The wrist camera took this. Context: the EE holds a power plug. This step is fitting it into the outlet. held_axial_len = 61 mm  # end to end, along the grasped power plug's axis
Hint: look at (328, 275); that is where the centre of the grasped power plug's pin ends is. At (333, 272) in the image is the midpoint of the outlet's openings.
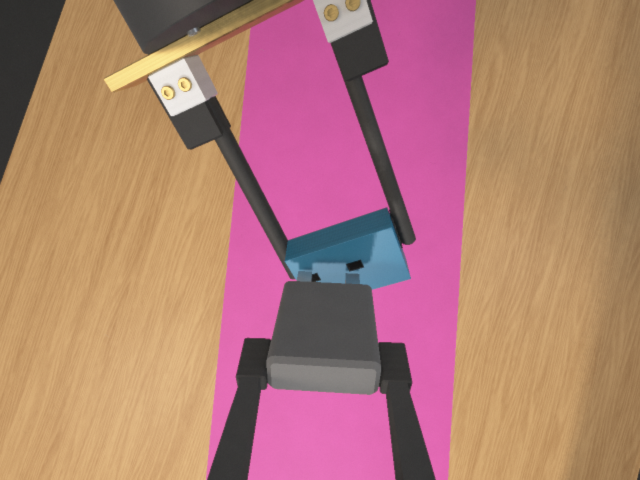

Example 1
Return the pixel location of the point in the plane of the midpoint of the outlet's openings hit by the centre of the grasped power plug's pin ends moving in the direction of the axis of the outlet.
(328, 270)
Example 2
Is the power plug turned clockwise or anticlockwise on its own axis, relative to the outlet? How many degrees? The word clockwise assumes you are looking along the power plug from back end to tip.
Clockwise, 24°
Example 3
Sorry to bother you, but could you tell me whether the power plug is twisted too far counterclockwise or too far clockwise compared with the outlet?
Clockwise
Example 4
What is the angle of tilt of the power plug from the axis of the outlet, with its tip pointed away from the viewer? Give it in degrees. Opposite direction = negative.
8
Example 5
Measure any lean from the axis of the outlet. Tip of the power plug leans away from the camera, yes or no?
Yes
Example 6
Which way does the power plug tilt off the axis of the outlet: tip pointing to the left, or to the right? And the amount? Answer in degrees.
Right, 1°
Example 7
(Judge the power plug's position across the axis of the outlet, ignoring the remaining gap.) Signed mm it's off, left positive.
2.2 mm
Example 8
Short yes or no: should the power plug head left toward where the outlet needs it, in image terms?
No
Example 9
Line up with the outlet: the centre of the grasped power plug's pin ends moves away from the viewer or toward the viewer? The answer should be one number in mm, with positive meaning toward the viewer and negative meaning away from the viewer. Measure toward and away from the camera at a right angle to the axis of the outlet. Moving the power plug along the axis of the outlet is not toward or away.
-1.0
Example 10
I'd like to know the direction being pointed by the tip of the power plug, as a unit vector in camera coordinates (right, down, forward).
[0.06, -0.47, 0.88]
